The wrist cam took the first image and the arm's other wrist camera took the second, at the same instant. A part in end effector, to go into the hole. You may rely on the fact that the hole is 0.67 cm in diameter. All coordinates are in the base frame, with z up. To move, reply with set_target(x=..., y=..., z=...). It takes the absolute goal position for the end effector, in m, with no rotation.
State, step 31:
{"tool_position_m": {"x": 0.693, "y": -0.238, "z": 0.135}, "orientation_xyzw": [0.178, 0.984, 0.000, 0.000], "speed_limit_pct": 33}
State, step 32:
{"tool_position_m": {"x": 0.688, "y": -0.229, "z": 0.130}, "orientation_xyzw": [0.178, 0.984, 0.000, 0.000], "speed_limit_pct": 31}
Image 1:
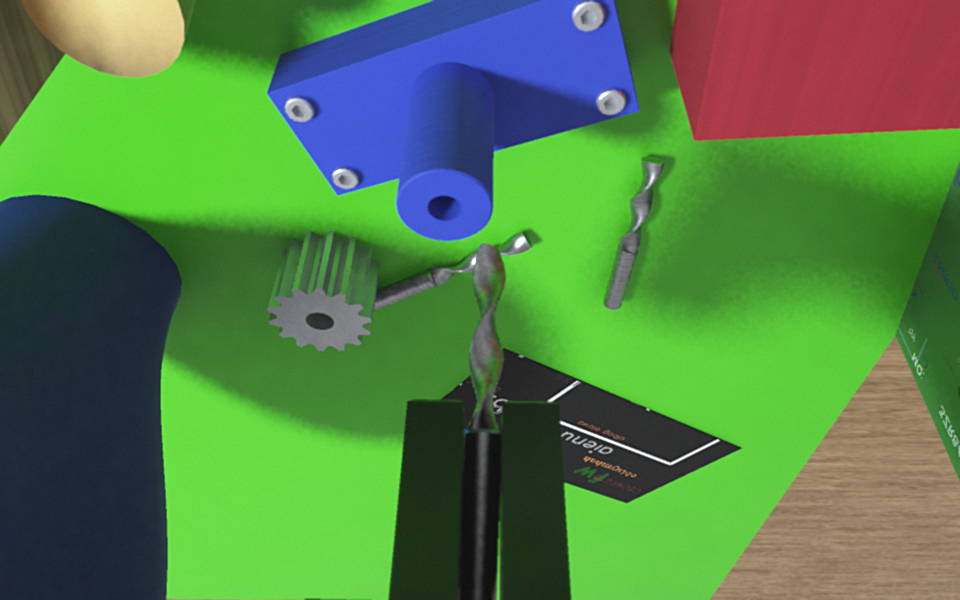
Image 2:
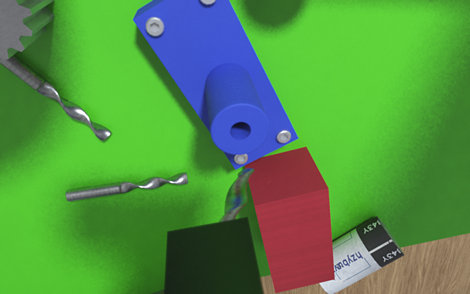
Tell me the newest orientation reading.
[0.178, 0.984, 0.000, 0.000]
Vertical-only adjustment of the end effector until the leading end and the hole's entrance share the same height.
set_target(x=0.688, y=-0.229, z=0.120)
